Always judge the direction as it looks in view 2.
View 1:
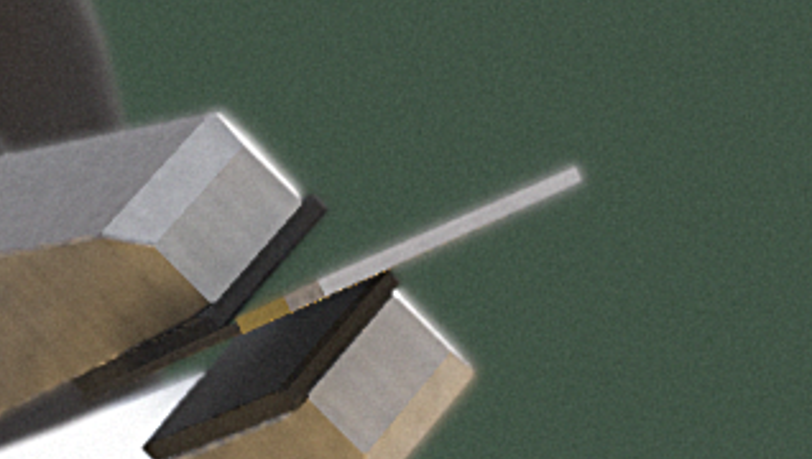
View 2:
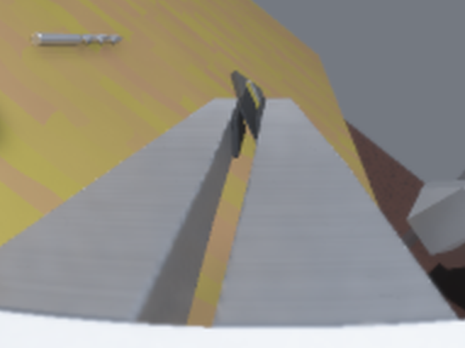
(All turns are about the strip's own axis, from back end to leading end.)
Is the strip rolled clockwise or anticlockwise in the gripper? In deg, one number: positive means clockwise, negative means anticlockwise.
-23
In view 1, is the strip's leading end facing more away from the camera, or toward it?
toward
